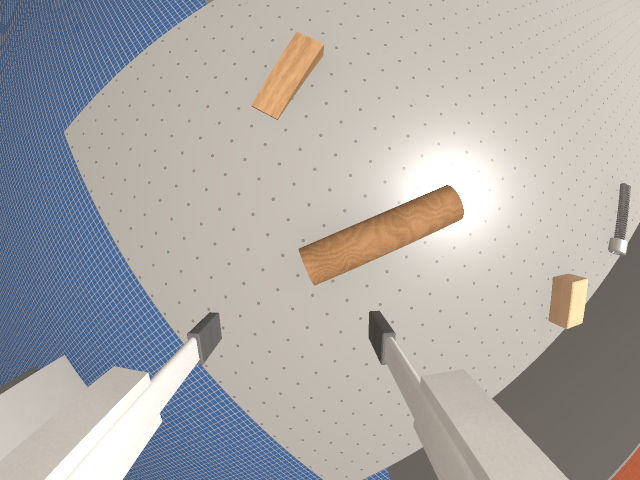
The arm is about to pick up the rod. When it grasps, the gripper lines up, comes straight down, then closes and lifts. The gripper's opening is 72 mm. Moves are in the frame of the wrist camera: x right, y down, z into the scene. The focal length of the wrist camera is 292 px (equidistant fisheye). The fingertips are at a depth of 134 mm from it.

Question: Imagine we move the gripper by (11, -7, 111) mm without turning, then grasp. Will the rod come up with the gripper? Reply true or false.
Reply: false
